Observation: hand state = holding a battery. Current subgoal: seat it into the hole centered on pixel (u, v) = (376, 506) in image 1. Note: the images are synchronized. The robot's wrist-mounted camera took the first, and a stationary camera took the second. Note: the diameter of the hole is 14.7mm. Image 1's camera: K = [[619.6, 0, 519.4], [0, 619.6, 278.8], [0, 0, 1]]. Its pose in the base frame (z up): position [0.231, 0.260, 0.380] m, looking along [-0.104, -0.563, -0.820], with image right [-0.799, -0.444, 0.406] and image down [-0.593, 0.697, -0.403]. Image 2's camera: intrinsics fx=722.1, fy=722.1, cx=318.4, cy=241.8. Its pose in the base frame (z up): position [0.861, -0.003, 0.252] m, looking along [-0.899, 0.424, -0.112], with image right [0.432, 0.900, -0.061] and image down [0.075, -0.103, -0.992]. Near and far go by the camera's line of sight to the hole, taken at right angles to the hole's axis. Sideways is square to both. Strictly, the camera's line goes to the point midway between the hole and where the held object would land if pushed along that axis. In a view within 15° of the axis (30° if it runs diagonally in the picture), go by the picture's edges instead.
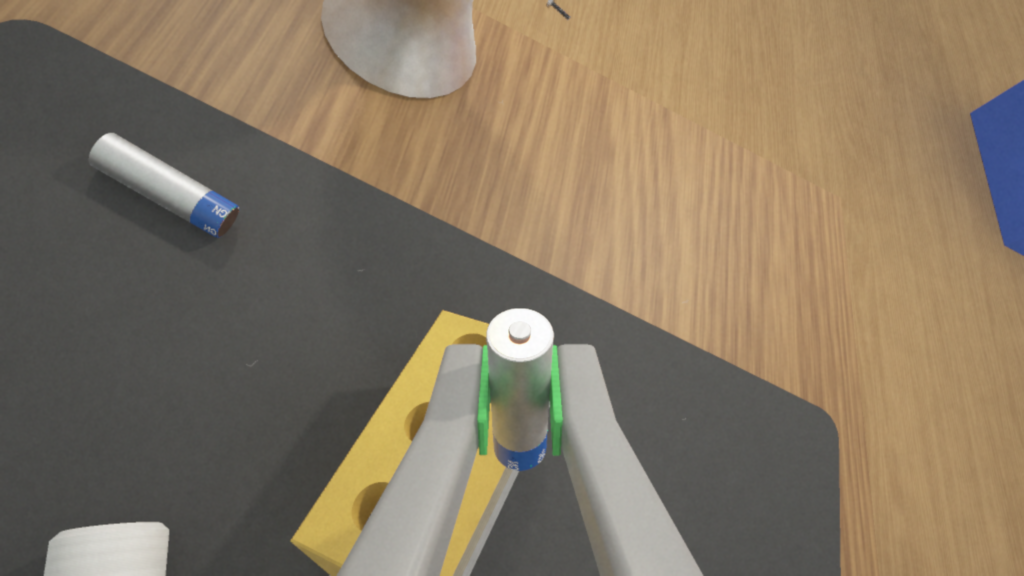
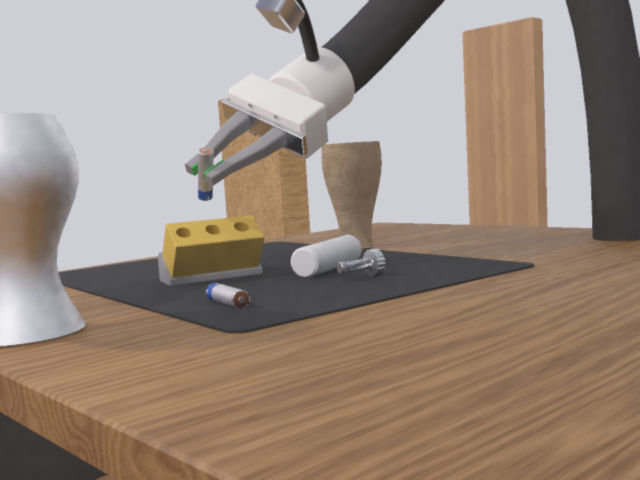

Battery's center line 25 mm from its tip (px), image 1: [519, 396]

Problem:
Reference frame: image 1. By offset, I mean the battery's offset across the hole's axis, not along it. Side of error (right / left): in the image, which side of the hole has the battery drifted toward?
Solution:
Right

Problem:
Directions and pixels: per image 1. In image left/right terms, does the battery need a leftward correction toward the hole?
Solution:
Yes
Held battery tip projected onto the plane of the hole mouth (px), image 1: [525, 466]
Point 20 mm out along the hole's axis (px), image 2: [244, 210]
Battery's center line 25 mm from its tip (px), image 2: [205, 174]
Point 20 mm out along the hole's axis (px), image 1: [353, 477]
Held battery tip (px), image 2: [205, 197]
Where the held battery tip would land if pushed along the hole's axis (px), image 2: [203, 207]
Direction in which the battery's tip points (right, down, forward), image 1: [0.00, 0.68, 0.73]
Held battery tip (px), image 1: [519, 446]
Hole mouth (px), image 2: [241, 226]

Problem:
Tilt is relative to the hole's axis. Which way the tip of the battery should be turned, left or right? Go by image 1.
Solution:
It should be turned to the right.

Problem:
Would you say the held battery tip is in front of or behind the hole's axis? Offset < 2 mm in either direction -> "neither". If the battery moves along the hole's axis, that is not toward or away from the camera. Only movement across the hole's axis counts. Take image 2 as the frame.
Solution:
Behind

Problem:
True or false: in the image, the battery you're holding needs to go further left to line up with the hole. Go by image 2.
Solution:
False

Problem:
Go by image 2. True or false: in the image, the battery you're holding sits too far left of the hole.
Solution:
True

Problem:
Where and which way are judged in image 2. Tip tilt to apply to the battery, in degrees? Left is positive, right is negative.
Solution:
+7°
